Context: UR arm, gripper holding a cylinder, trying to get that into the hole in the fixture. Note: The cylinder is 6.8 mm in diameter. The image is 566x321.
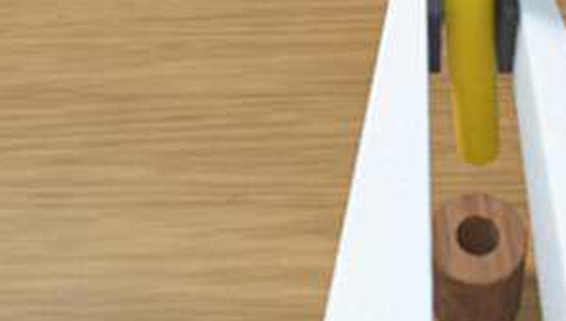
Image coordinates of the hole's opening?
[477, 235]

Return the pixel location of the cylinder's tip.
[478, 147]

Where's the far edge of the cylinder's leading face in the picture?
[479, 128]

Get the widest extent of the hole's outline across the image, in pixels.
45

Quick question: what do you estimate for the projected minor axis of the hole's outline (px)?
40

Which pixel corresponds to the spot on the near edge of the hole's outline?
[476, 256]

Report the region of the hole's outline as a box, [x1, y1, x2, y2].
[455, 215, 500, 256]

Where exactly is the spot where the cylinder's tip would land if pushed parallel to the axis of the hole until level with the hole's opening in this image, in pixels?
[475, 212]

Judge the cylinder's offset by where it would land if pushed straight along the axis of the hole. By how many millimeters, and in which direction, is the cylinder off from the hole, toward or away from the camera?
4 mm away from the camera

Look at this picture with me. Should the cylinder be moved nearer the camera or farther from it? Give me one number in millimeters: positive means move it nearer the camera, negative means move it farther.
+4 mm

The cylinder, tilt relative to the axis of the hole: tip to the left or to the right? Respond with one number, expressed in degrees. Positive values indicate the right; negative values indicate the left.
4

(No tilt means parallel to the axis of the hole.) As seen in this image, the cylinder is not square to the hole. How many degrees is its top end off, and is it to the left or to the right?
4 degrees, to the left

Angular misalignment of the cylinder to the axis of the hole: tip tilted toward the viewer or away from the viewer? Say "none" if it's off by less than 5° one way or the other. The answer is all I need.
away
